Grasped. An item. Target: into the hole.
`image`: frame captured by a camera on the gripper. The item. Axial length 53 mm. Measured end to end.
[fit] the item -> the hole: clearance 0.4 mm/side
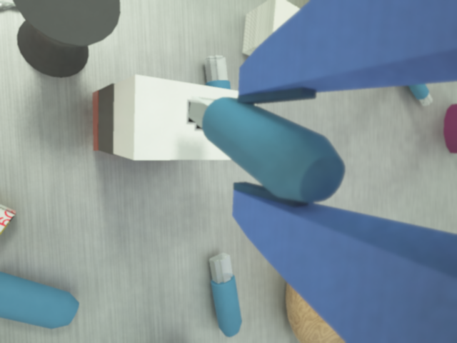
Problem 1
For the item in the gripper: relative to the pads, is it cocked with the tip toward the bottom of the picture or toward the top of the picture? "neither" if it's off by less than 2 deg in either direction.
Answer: up

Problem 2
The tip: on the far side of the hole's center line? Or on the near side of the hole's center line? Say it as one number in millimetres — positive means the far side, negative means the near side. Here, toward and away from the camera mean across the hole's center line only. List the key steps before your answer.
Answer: Tip at [206, 108], hole at [203, 113]
Gap along the axis ≈ 13.8 mm
Pushed straight in, it lands at [187, 110]
Its miss has a component of 15.9 px to the near side
Scale that way ≈ 2.43 px/mm
Offset = 15.9 / 2.43 = 6.5 mm
Answer: -6.5

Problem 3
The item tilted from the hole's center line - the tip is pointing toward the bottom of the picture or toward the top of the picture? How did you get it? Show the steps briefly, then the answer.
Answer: Tip at [206, 108]
50 mm back along its center line: [312, 173]
If it were straight, that would be at [344, 94]
The difference has a component of 75.1 px toward the bottom of the picture
At about 5.42 px/mm, that's 75.1 / 5.42 = 13.9 mm
Its tail end leans asin(13.9 / 50) = 16° that way, so its tip points toward the top of the picture
Answer: up

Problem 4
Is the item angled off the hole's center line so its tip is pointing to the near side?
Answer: no
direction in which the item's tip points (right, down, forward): [-0.47, -0.39, 0.79]
